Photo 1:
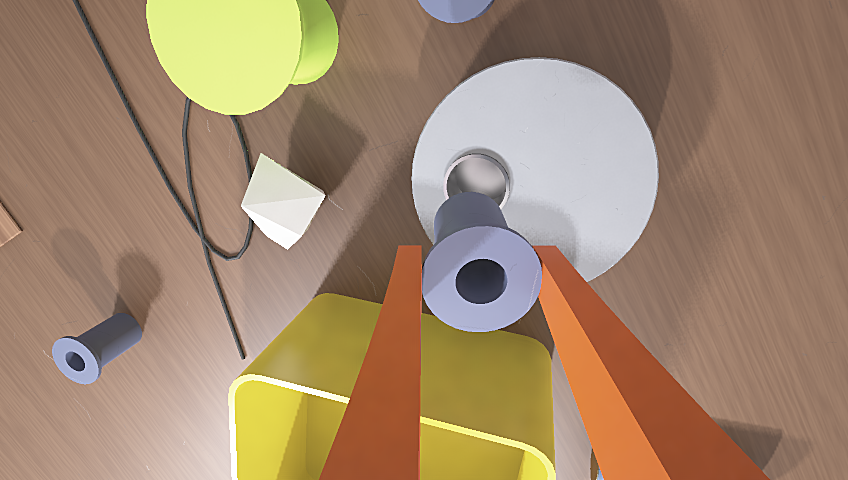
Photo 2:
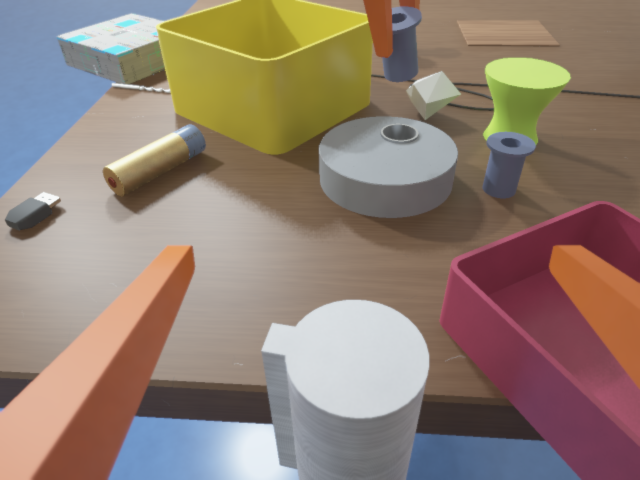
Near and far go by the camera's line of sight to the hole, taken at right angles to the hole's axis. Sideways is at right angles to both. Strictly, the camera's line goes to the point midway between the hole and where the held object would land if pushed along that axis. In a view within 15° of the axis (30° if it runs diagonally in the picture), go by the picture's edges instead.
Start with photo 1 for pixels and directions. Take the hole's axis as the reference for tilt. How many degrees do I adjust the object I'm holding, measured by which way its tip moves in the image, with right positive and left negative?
13°
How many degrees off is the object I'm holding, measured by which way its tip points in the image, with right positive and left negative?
-13°
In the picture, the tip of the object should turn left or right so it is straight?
right
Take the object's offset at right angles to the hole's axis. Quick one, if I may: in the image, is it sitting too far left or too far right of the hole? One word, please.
right
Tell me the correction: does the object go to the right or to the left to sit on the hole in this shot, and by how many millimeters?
To the left, 3.2 millimeters
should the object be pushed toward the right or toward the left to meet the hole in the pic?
toward the left
